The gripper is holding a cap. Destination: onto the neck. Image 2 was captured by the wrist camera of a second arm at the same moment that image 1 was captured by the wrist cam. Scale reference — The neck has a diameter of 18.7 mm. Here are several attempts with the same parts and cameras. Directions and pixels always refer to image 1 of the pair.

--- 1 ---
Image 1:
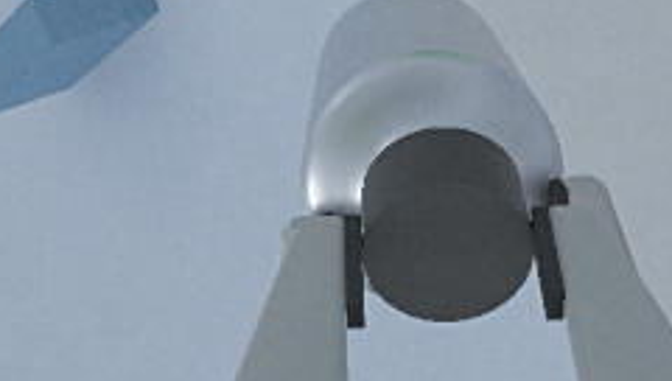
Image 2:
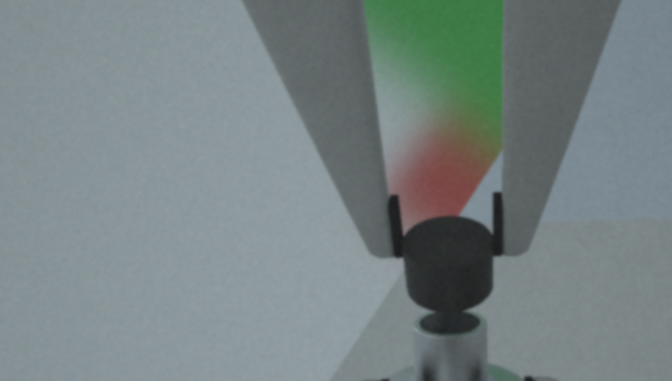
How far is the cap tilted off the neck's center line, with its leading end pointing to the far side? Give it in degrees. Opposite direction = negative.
-18.4
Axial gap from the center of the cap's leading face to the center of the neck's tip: 7.8 mm

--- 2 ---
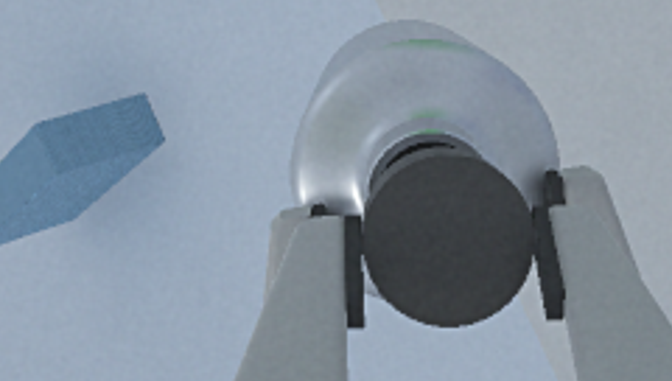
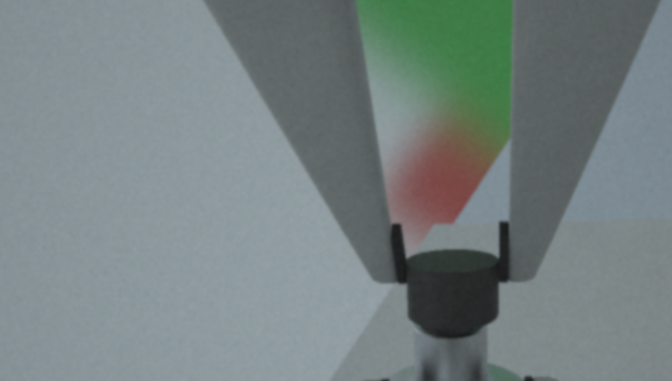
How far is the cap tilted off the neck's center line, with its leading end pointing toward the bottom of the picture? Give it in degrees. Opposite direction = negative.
3.3
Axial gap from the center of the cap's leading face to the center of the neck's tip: 3.5 mm

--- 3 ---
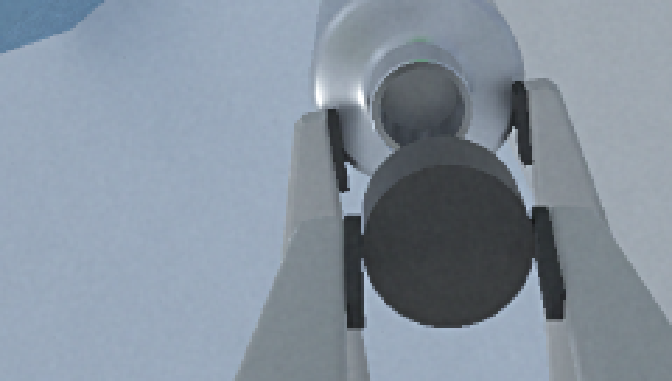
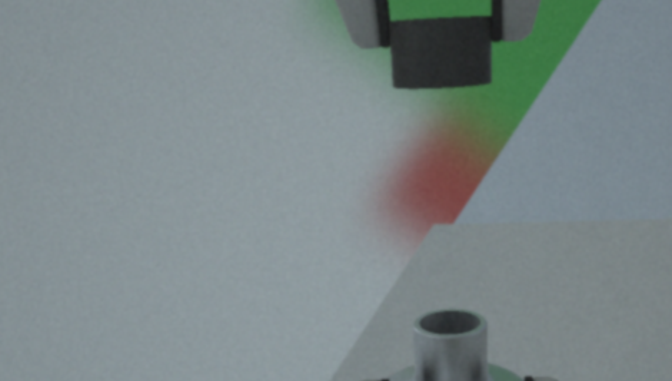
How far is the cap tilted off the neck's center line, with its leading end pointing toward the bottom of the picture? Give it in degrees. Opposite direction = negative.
0.0
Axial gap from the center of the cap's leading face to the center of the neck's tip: 57.0 mm

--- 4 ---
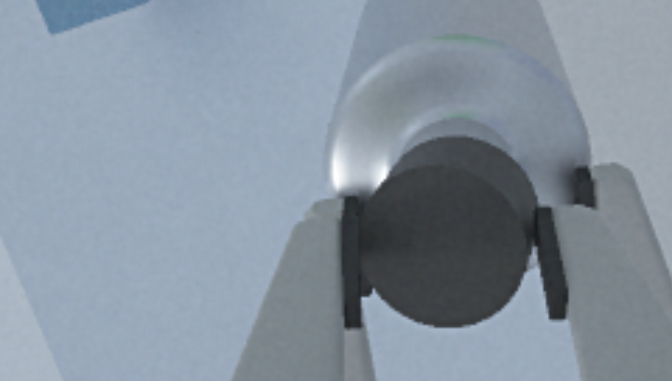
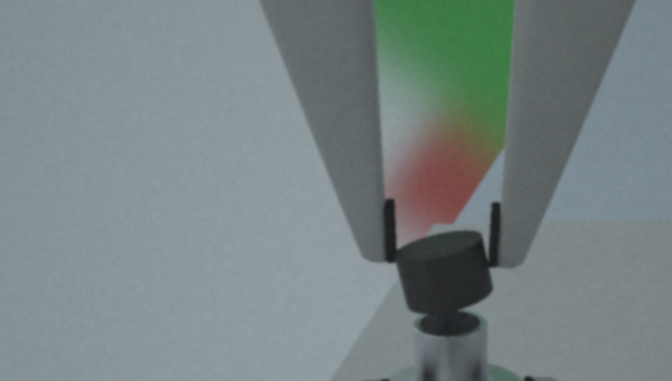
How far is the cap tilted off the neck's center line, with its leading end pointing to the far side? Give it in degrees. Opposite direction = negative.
0.6
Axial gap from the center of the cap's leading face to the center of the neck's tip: 6.0 mm
